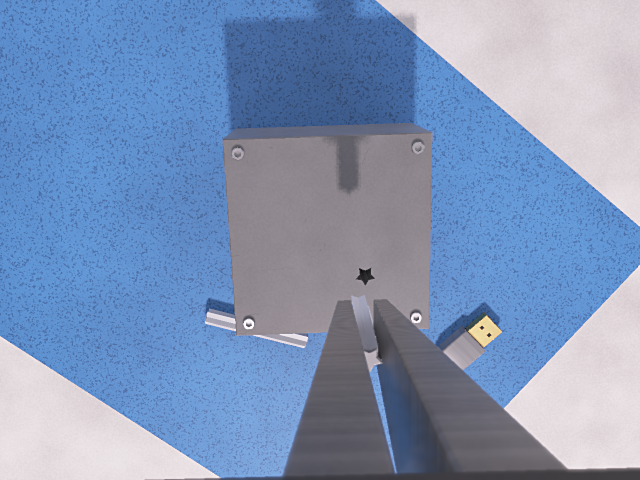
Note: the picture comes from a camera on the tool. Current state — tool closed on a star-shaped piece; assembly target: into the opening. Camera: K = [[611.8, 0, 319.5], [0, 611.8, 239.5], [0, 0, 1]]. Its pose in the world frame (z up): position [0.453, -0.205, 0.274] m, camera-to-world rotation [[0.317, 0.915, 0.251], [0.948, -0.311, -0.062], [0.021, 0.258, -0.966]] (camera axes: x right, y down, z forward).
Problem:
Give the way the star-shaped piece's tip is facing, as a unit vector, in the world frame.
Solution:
[0.08, 0.00, -1.00]

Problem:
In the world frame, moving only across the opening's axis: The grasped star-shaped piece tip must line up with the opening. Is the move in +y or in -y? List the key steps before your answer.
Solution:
Move right ≈ 5.1 mm, along [0.06, 1.00, 0.00]
Move away from the camera ≈ 3.5 mm, along [1.00, -0.06, 0.00]
y: 5.1 × 1.0 + 3.5 × -0.06 = 4.9 mm
=> +y

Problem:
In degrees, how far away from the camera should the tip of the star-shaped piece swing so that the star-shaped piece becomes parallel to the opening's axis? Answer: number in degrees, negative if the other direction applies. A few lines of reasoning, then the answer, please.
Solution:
If it were straight, the star-shaped piece would be seen about 21° from end-on
It's seen about 17° from end-on
Its back end leans 21 - 17 = 4° towards the camera, so its tip points away from the camera
=> -4

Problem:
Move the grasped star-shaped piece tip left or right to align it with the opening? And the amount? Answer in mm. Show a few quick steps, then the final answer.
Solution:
Tip at (357, 303), opening at (365, 275)
Gap along the axis ≈ 35.5 mm
Pushed straight in, it lands at (350, 270)
Its miss has a component of 13.0 px left
Scale that way ≈ 2.57 px/mm
Offset = 13.0 / 2.57 = 5.1 mm
=> 5.1 mm right

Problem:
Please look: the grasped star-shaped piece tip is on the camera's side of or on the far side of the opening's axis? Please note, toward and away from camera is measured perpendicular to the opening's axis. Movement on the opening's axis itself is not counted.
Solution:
camera's side

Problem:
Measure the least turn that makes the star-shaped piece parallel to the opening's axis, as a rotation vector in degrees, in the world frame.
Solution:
[0, 4, 0]
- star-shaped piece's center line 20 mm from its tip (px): (361, 322)
